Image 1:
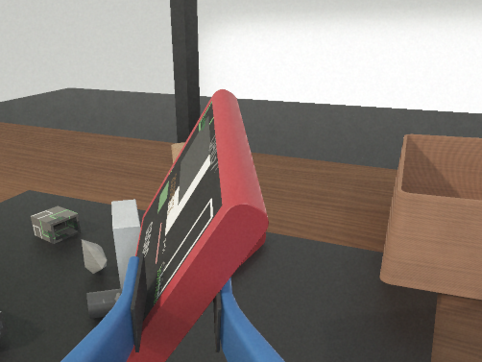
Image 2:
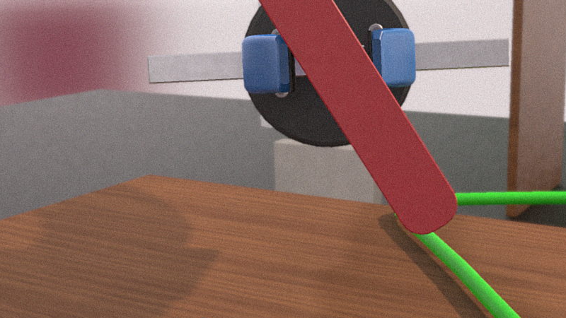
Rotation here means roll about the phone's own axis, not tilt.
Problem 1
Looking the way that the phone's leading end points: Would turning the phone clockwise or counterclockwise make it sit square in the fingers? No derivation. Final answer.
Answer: Counterclockwise

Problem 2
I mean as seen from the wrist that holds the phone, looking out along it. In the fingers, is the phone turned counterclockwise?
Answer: No

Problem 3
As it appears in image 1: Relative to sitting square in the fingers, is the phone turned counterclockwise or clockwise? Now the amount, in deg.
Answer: Clockwise, 30°
